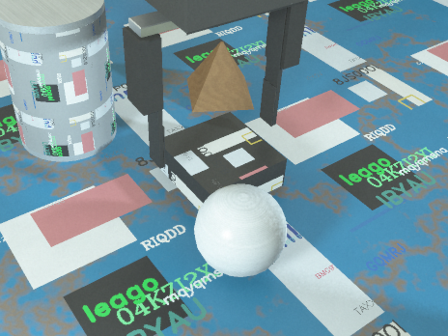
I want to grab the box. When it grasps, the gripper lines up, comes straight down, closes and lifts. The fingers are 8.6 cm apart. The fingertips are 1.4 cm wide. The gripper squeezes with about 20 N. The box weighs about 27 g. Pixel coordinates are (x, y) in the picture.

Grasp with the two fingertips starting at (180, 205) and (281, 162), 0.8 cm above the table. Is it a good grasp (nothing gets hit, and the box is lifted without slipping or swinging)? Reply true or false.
true
